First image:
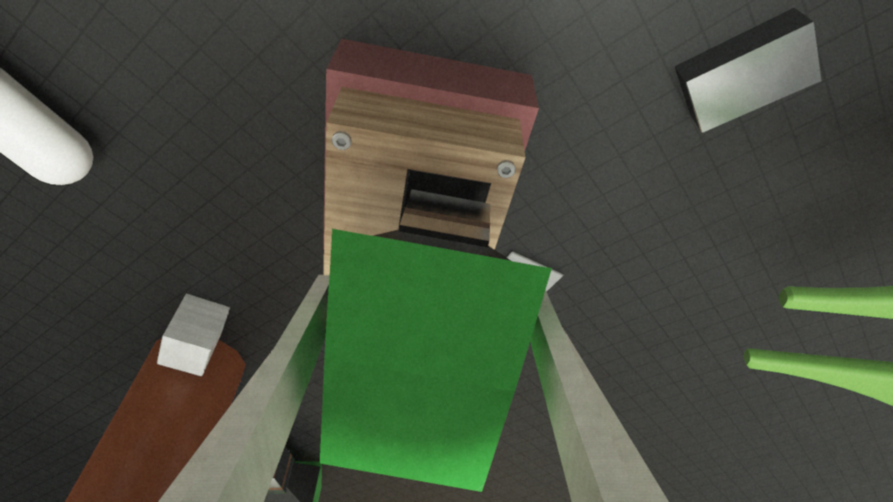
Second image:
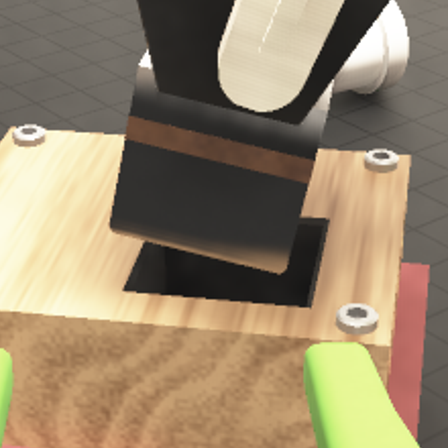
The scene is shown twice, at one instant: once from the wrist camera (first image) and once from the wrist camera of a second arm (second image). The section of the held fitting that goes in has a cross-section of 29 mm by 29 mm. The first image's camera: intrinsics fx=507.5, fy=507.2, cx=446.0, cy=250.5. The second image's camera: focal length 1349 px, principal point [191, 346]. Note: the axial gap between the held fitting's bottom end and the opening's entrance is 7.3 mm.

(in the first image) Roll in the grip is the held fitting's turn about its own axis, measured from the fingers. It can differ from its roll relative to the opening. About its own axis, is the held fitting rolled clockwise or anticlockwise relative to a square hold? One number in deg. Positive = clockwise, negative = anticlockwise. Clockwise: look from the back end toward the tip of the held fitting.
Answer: 9

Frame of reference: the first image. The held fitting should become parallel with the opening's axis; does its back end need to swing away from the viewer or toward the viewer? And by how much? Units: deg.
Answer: 12° away

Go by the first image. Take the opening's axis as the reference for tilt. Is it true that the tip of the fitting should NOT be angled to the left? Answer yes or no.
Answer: no

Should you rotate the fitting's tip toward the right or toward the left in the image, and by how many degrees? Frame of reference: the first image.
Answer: Toward the left, 3°

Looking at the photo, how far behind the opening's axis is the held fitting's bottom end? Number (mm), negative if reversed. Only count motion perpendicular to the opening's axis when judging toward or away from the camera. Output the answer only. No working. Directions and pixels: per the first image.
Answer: 4

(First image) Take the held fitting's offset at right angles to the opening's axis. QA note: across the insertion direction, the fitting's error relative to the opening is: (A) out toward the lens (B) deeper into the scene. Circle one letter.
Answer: B
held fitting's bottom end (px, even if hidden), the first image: [445, 229]
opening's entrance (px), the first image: [442, 208]
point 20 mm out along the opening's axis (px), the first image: [440, 243]
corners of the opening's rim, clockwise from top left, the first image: [409, 171], [488, 184], [471, 242], [400, 231]
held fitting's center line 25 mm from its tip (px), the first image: [438, 264]
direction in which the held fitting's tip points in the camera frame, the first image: [0.08, -0.52, 0.85]
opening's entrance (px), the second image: [230, 253]
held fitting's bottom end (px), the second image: [207, 219]
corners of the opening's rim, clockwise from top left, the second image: [164, 208], [324, 220], [306, 304], [129, 288]
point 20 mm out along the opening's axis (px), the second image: [231, 146]
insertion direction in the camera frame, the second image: [0.01, 0.84, 0.55]
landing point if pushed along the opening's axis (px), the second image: [207, 257]
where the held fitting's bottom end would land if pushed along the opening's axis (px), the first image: [445, 216]
